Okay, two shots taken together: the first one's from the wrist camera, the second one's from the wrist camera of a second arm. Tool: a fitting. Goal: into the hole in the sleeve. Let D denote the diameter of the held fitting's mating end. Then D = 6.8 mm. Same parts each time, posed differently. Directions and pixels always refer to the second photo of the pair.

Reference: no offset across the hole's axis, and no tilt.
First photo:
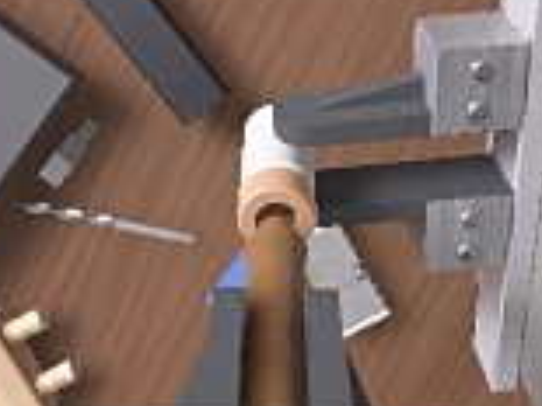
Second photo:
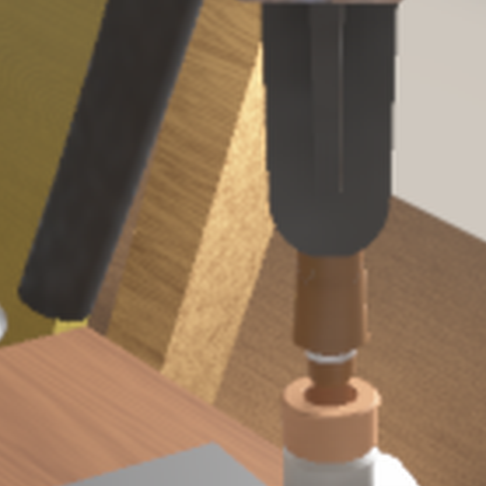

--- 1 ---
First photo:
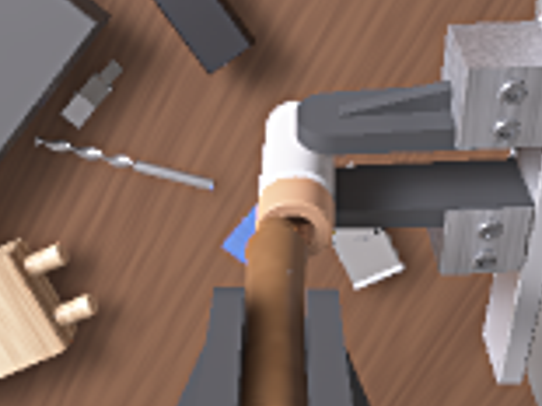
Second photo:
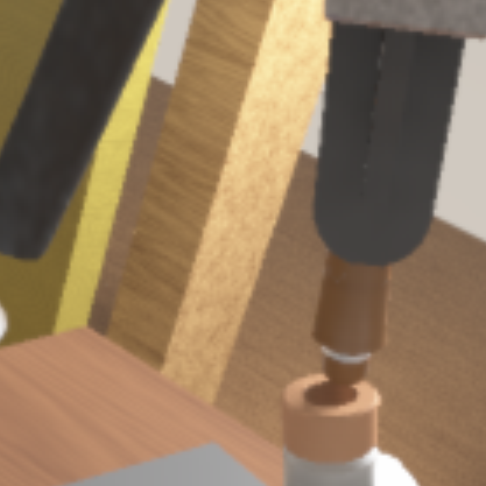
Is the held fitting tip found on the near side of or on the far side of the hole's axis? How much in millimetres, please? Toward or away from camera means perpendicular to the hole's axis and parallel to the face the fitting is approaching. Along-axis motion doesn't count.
Far side, 2.9 mm

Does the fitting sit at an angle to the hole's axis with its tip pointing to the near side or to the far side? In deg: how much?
Far side, 3°
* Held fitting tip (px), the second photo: [343, 375]

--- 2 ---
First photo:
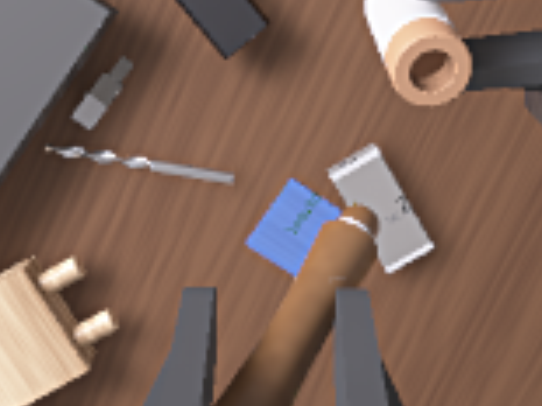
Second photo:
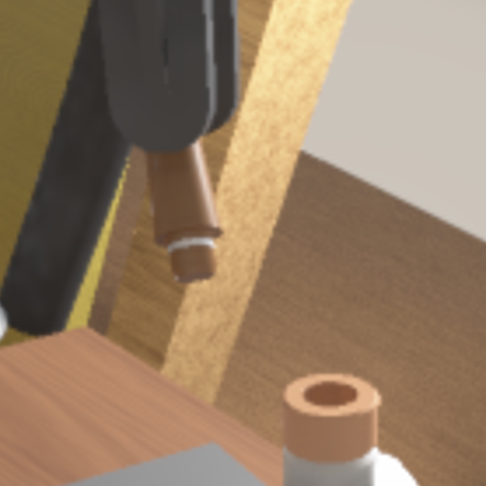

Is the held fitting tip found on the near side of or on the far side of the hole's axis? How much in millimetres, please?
Far side, 15.1 mm

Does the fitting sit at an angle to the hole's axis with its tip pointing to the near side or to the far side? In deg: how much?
Near side, 32°
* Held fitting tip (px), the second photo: [196, 277]
